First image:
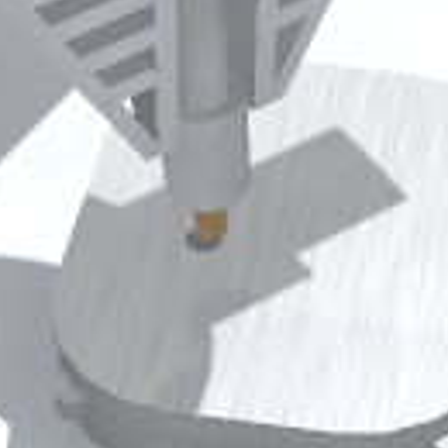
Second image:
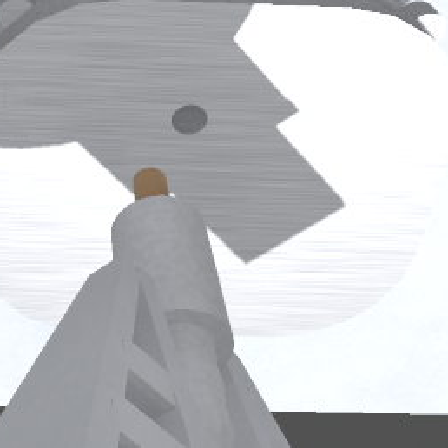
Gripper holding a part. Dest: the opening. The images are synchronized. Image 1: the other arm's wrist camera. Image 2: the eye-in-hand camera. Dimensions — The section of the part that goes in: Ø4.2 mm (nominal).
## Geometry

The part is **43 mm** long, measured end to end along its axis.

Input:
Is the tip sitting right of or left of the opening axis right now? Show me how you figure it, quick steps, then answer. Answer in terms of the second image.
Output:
Tip at [149, 180], opening at [189, 119]
Gap along the axis ≈ 8.8 mm
Pushed straight in, it lands at [141, 135]
Its miss has a component of 50.0 px left
Scale that way ≈ 7.52 px/mm
Offset = 50.0 / 7.52 = 6.6 mm
=> left

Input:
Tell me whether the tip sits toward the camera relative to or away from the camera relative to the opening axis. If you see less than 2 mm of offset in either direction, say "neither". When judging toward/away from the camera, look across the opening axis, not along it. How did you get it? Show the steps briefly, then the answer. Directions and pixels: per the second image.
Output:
The second image: tip at [149, 180], opening at [189, 119]
The first image: tip at [211, 228], opening at [203, 238]
Let g be the gap along the axis, d the offset away from the second image's camera, and s the offset to the right in the second image
s ≈ -6.7 mm
In the second image it looks 6.0 mm out along the axis: 0.62 g + 0.79 d + 0.04 s = 6.0
In the first image it looks 1.1 mm across the axis (right is positive): 1.0 d - 0.01 s = 1.1
Solving: g = 8.8 mm, d = 1.0 mm
=> neither
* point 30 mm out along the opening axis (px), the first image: [189, 69]
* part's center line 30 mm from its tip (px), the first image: [197, 50]
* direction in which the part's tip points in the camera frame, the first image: [0.02, 0.72, 0.69]
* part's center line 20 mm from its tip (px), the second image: [172, 317]
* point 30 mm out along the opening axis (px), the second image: [240, 308]
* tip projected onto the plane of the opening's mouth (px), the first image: [215, 275]
